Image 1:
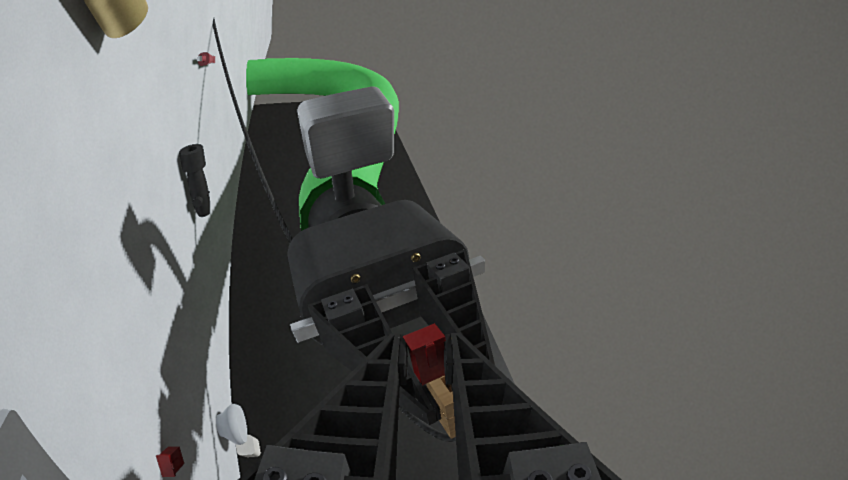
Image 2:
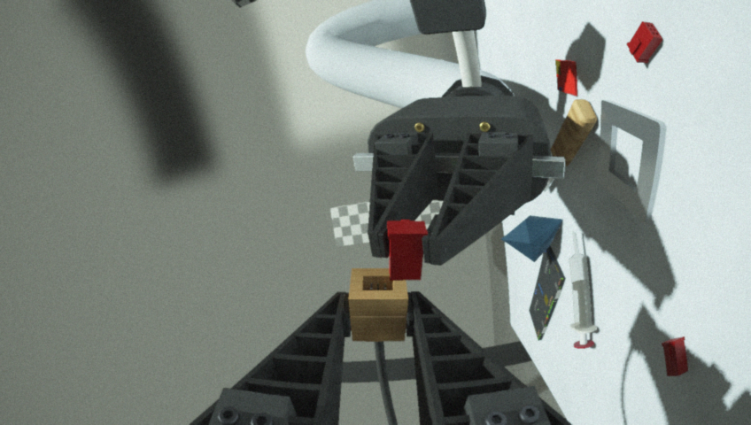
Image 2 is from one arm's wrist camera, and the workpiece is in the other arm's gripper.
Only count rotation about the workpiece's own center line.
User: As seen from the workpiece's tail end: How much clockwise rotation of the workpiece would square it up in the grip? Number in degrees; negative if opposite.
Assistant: +24
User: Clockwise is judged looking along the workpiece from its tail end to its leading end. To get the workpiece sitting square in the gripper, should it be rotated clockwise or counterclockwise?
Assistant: clockwise
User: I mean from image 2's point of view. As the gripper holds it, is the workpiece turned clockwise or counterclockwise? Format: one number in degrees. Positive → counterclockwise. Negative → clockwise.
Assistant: +24
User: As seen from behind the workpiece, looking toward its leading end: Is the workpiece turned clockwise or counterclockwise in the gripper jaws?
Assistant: counterclockwise
